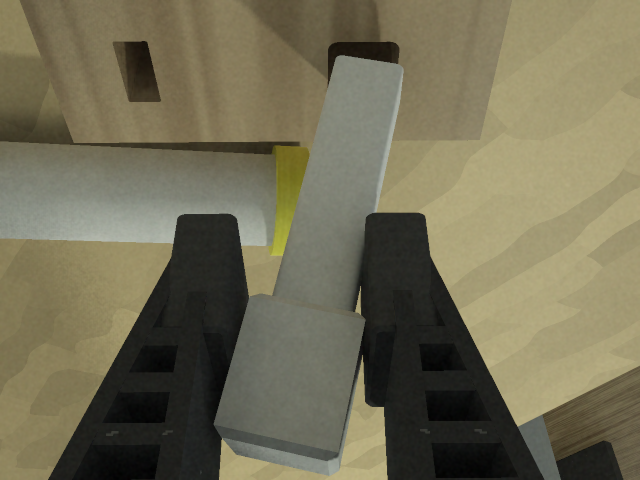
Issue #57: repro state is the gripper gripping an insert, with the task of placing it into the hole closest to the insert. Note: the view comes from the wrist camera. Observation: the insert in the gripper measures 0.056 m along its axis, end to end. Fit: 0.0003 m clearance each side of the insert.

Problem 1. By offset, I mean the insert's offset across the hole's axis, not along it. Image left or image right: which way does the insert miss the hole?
Image right
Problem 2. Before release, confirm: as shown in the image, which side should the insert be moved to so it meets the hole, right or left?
Left
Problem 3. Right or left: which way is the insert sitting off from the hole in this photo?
right
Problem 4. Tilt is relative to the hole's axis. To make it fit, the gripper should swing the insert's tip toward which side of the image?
Left
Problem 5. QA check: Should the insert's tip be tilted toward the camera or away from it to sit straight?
The tip should be tilted 12° away from the camera.
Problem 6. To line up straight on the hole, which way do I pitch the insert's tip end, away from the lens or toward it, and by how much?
Away from the lens, 12°
